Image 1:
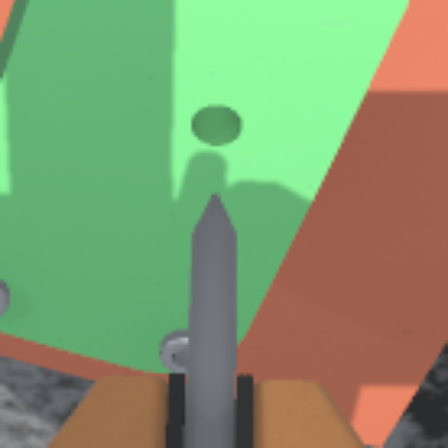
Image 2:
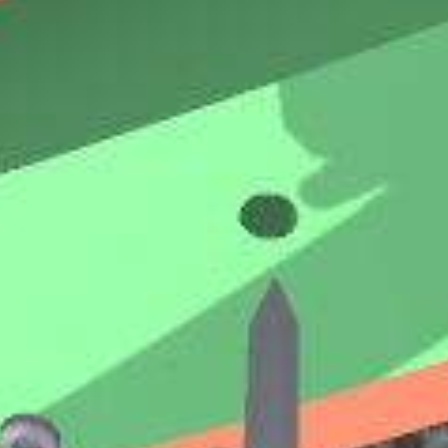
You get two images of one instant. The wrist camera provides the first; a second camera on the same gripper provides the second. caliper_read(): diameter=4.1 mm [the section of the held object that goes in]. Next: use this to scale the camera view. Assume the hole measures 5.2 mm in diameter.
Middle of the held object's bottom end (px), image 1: (215, 195)
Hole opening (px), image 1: (216, 125)
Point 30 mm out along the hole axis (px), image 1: (211, 329)
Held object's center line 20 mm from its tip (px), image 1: (212, 338)
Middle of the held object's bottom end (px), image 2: (275, 281)
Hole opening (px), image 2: (268, 216)
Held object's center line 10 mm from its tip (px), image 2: (273, 360)
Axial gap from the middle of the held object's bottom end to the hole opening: 10.1 mm
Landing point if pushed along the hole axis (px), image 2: (277, 210)
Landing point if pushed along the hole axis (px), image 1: (217, 133)
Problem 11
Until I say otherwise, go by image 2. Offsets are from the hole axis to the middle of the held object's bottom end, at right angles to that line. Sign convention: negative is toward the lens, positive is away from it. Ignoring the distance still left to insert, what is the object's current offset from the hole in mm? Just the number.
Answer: -0.7
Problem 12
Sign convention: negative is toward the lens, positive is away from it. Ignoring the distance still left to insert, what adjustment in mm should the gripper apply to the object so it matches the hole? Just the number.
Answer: 0.7
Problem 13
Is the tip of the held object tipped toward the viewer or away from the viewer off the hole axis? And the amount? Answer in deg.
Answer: 0°
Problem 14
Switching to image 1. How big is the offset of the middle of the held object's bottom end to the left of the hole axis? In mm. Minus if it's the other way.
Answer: -0.1
